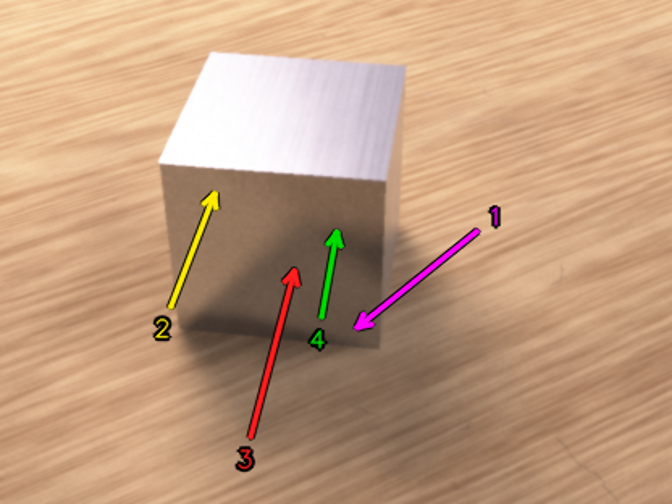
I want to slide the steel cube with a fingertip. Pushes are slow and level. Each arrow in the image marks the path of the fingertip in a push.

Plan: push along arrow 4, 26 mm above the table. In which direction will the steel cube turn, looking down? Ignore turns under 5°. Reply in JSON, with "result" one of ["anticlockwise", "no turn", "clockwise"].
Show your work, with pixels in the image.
The push goes from [321, 317] to [336, 232].
In the image, it goes mostly up.
The center of mass is at [293, 196].
The push's line passes right of the center of mass.
Pushing up, right of the center of mass, turns it counterclockwise.
Answer: {"result": "anticlockwise"}
